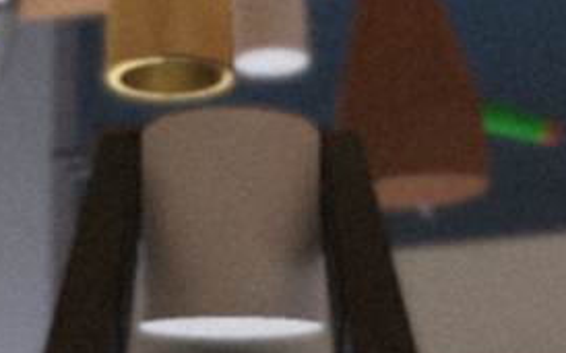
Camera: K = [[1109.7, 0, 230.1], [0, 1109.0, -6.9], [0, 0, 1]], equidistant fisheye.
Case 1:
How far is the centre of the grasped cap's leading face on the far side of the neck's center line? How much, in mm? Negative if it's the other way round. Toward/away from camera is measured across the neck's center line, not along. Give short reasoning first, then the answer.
Leading end at (230, 133), neck at (171, 79)
Gap along the axis ≈ 7.2 mm
Pushed straight on, it lands at (228, 68)
Its miss has a component of 9.3 px to the near side
Scale that way ≈ 3.11 px/mm
Offset = 9.3 / 3.11 = 3.0 mm
=> -3.0
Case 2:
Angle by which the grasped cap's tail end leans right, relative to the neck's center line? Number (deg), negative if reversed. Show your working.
Leading end at (230, 133)
20 mm back along its center line: (230, 327)
If it were straight, that would be at (237, 327)
The difference has a component of 7.3 px left
At about 10.19 px/mm, that's 7.3 / 10.19 = 0.7 mm
Its tail end leans asin(0.7 / 20) = 2° that way, so its leading end points right
=> -2
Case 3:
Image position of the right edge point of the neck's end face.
(235, 77)
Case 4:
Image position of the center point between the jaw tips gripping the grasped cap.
(230, 152)
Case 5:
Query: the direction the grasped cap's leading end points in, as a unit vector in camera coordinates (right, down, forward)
[0.00, -0.92, 0.40]
